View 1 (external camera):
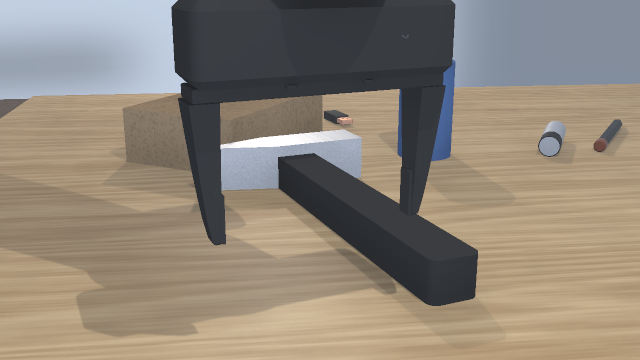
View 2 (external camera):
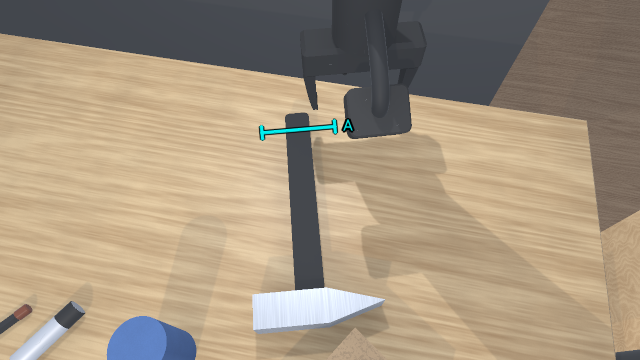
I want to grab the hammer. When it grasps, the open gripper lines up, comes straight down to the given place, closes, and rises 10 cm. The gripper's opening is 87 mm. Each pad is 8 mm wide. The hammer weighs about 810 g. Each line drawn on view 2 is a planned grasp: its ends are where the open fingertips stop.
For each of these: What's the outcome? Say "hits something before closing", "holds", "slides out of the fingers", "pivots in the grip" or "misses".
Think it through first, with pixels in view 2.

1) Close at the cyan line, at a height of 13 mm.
Open fingertips: (262, 132) and (334, 126)
Way in: clear.
The fingers overlap it by 11 mm from their tips.
Width at the pads: 27 mm
Once gripped, the pads press on it head-on.
Weight: about 810 g
Center of mass: (306, 296), 195 mm horizontally from the middle of where it's gripped
That's more twist than the pads can resist.
Answer: pivots in the grip
